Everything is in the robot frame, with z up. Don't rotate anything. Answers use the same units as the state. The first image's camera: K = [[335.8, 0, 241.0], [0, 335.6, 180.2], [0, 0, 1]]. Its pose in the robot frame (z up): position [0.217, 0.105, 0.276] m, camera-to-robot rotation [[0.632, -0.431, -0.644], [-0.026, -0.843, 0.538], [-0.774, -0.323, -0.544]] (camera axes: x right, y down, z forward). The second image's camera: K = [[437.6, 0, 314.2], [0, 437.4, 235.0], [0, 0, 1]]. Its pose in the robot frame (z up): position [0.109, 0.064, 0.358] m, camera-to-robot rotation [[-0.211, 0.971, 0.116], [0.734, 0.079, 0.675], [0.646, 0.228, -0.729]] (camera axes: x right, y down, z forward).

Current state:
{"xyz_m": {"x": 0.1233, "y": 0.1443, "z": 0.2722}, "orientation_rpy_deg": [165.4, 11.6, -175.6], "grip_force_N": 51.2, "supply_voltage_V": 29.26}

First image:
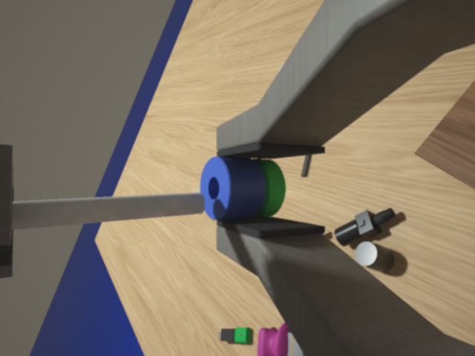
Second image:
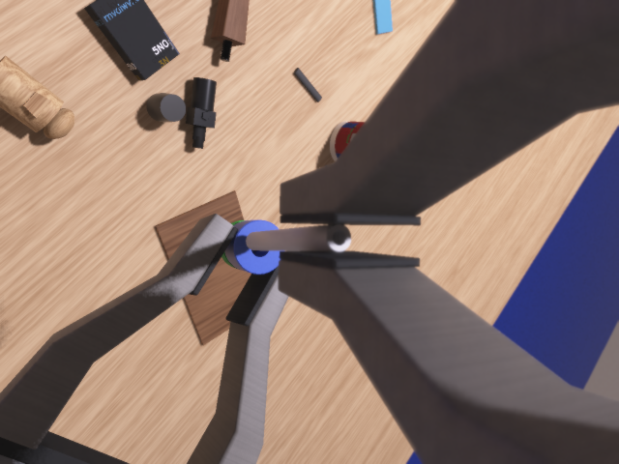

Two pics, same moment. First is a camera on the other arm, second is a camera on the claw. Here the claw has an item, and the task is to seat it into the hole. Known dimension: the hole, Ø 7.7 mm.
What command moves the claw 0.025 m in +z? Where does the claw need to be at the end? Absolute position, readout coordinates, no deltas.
{"x": 0.1233, "y": 0.1443, "z": 0.2972}
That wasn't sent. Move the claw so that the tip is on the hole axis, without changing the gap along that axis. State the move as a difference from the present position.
{"x": 0.0020, "y": 0.0040, "z": 0.0015}
